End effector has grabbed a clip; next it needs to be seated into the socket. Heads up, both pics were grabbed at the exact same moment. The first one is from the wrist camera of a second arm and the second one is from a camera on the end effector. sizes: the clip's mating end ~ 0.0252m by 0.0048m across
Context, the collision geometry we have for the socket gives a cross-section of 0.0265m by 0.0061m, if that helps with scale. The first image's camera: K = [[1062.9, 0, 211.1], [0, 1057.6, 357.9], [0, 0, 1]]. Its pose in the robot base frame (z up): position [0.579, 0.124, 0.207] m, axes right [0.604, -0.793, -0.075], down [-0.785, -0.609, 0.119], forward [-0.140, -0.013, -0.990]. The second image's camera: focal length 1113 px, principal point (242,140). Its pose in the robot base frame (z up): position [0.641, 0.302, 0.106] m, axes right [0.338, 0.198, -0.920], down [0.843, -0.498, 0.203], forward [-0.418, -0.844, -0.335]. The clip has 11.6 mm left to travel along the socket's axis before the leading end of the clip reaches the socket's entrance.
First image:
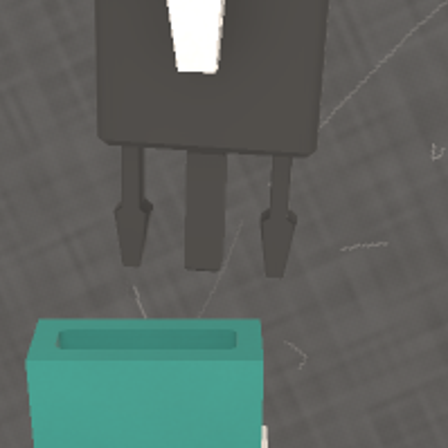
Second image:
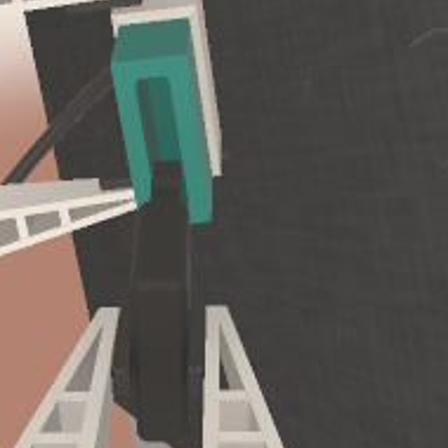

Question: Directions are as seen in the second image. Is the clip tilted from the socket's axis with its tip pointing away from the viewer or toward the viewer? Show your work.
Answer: Tip at (169,217)
30 mm back along its center line: (163,324)
If it were straight, that would be at (160,319)
The difference has a component of 4.8 px away from the viewer
At about 5.53 px/mm, that's 4.8 / 5.53 = 0.9 mm
Its back end leans asin(0.9 / 30) = 2° that way, so its tip points toward the viewer
Answer: Toward

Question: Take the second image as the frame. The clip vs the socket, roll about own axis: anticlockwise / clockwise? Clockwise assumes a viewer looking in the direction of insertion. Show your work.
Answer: Across its tip, its midline runs from (155,217) to (183,217)
Matched to the socket, that would run from (155,219) to (183,215)
So it's rolled about 7° clockwise
Answer: Clockwise

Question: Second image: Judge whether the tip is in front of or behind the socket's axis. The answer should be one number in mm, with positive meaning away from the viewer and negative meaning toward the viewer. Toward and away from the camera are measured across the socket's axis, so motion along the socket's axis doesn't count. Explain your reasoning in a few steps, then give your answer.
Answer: The second image: tip at (169,217), socket at (162,145)
The first image: tip at (204,265), socket at (147,339)
Let g be the gap along the axis, d the offset away from the second image's camera, and s the offset to the right in the second image
s ≈ 2.4 mm
In the second image it looks 12.3 mm out along the axis: 0.45 g + 0.89 d - 0.01 s = 12.3
In the first image it looks 10.2 mm out along the axis: 0.88 g - 0.14 d + 0.45 s = 10.2
Solving: g = 11.6 mm, d = 8.0 mm
Answer: 8.0
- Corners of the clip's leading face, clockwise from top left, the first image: (128,253), (285,265), (283,278), (121,266)
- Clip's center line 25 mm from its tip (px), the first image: (209,89)
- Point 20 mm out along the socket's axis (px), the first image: (142,211)
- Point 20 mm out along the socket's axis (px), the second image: (156,200)
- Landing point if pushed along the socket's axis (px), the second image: (172,185)
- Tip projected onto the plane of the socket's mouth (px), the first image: (204,337)
